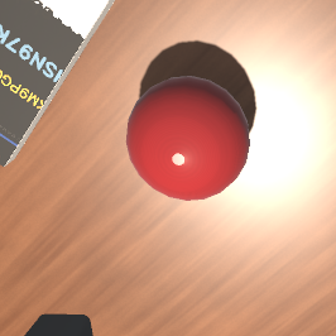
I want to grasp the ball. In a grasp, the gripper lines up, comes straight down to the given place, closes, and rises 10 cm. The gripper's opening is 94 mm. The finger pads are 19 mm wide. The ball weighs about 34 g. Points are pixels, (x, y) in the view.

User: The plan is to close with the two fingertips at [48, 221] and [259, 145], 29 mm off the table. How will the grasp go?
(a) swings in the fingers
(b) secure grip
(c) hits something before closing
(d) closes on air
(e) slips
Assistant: b
